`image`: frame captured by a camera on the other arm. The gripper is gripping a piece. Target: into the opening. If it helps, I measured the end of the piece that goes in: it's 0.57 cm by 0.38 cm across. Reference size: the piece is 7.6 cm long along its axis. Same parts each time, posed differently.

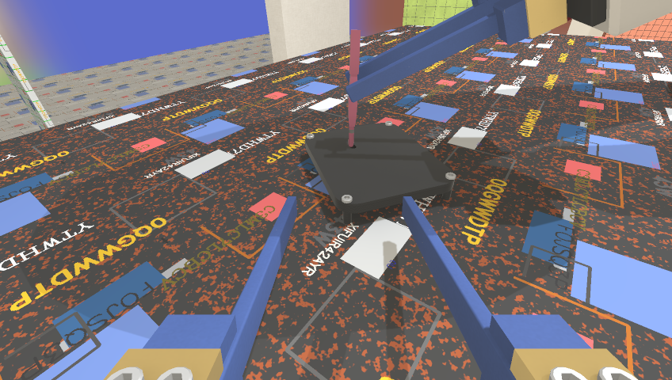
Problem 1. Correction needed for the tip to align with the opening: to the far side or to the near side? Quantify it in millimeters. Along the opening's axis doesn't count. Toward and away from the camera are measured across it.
1 mm to the far side

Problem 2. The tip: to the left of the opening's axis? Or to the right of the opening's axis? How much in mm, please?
1 mm left

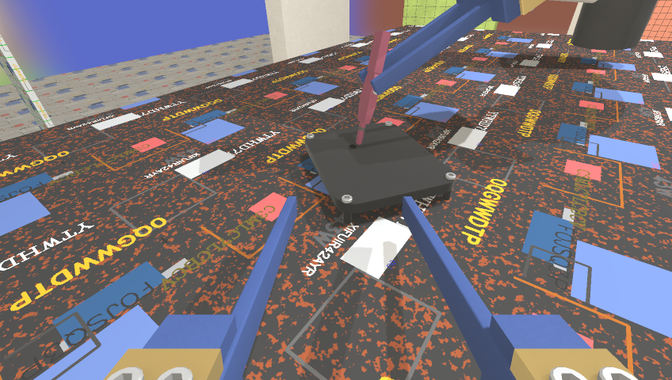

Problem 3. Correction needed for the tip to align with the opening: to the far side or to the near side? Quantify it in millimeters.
2 mm to the near side

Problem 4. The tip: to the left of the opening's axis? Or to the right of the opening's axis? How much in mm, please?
4 mm right

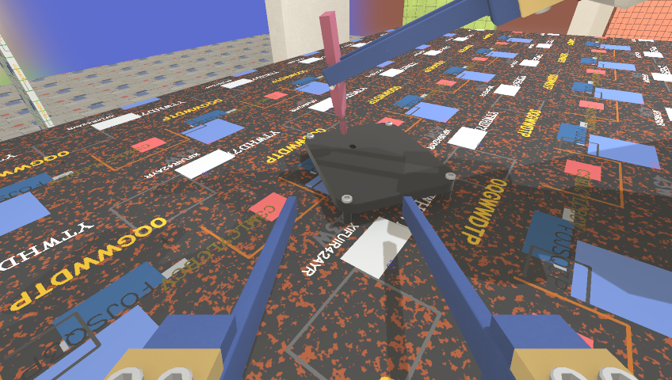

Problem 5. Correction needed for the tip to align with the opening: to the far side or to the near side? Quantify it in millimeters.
2 mm to the far side

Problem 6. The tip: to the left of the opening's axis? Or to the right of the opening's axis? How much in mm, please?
6 mm left

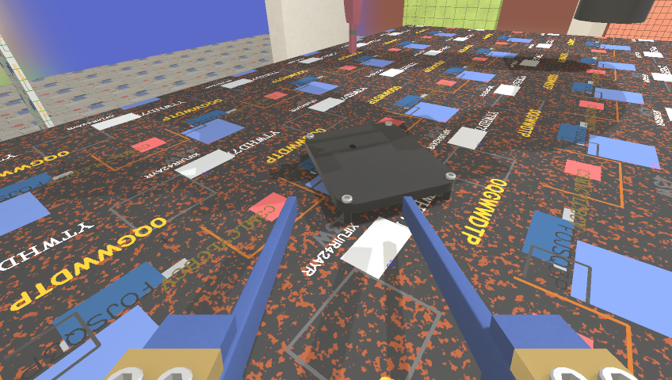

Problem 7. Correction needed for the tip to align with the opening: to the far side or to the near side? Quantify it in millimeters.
0 mm

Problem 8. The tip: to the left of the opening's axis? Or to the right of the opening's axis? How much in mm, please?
0 mm

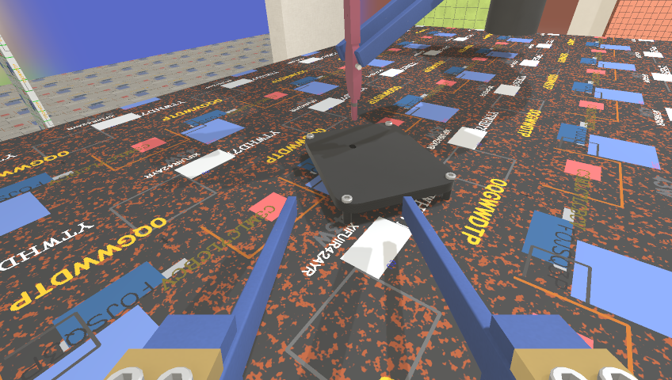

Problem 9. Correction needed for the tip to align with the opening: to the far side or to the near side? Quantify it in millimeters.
2 mm to the near side

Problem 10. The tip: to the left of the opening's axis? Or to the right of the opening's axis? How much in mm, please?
1 mm right

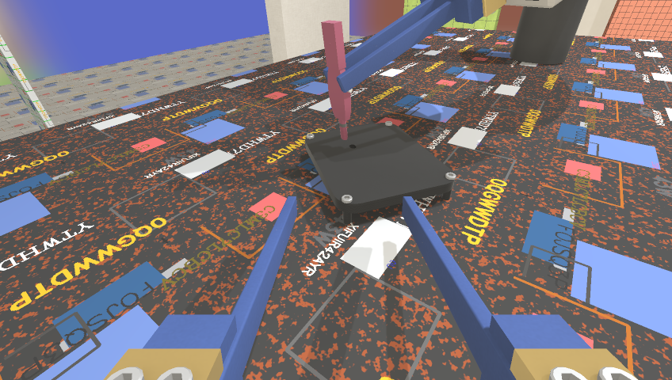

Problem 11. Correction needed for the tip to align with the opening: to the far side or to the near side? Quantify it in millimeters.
2 mm to the far side

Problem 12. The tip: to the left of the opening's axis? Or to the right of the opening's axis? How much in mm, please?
6 mm left
